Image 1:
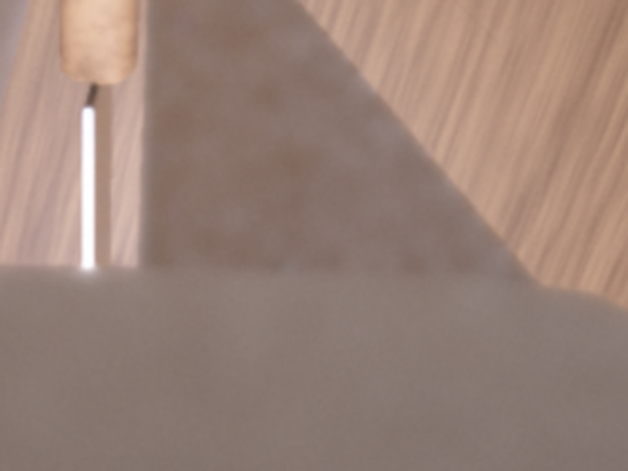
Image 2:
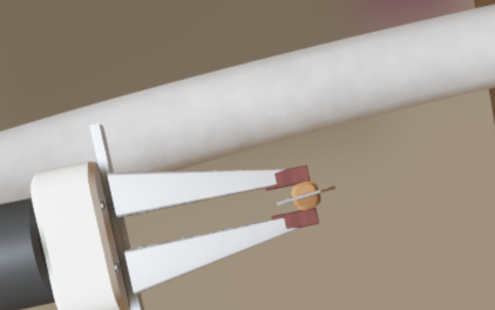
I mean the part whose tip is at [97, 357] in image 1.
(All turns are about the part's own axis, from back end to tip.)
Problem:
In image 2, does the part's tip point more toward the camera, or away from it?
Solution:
Toward
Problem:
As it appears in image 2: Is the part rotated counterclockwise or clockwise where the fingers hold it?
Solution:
Counterclockwise
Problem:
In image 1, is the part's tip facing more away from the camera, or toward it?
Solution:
Away
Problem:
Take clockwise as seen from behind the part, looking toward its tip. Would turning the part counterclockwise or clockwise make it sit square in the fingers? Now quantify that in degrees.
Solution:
5 degrees counterclockwise
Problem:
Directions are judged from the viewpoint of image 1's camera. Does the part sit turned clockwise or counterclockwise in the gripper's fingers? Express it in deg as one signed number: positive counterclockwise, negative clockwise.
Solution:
-5
